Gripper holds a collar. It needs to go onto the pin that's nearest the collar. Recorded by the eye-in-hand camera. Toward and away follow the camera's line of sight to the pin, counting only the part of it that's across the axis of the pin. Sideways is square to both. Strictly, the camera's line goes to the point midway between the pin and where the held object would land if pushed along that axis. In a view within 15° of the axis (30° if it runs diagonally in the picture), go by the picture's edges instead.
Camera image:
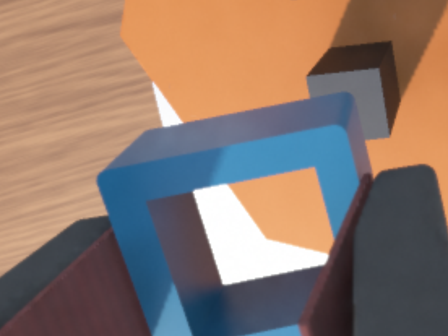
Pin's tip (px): [348, 107]
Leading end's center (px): [274, 207]
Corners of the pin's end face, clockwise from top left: [305, 76], [378, 68], [389, 137], [318, 145]
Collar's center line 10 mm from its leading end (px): [264, 232]
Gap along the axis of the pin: 80.9 mm
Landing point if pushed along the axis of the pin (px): [344, 88]
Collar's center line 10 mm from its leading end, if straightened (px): [259, 232]
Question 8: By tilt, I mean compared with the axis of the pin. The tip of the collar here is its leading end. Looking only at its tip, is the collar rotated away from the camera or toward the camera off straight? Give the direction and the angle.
Away from the camera, 2.8°
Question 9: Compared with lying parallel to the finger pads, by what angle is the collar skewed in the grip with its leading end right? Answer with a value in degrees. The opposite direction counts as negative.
-6.5
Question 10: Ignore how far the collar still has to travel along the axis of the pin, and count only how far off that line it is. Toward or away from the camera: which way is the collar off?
Toward the camera
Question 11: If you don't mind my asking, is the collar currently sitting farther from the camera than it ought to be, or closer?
closer
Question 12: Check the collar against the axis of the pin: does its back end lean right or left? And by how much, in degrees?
3.4° right
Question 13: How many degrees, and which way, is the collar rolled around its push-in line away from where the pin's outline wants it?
3.8° counterclockwise.
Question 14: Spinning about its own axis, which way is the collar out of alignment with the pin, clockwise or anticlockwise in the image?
It's out anticlockwise.
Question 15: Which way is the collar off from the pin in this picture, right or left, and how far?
Left, 3.3 mm
